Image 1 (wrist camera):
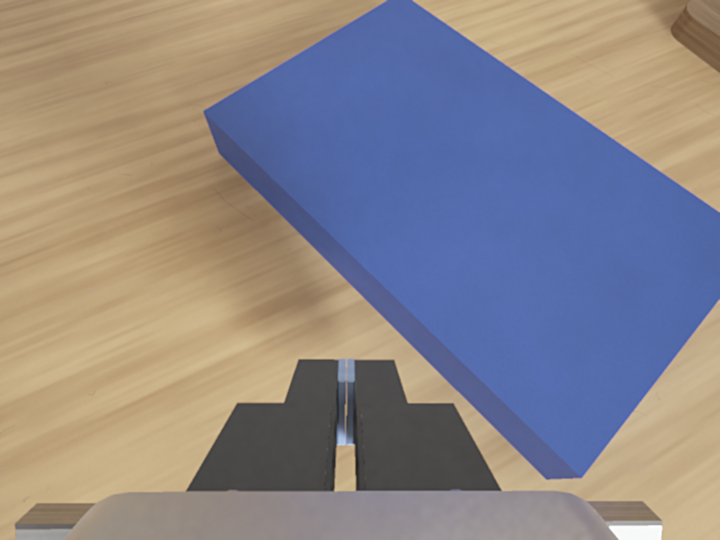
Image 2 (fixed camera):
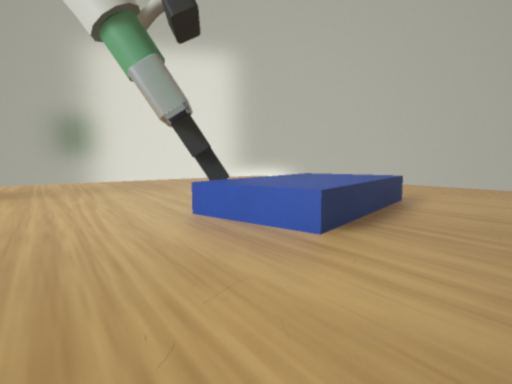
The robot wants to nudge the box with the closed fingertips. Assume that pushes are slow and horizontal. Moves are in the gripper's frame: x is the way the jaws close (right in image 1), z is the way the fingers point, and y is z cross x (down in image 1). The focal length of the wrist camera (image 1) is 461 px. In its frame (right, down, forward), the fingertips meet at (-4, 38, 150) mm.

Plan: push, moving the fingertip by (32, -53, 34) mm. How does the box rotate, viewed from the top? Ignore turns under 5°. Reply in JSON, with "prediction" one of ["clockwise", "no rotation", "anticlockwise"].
{"prediction": "no rotation"}

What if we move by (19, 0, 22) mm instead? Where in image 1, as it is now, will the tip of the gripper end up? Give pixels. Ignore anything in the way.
(397, 365)
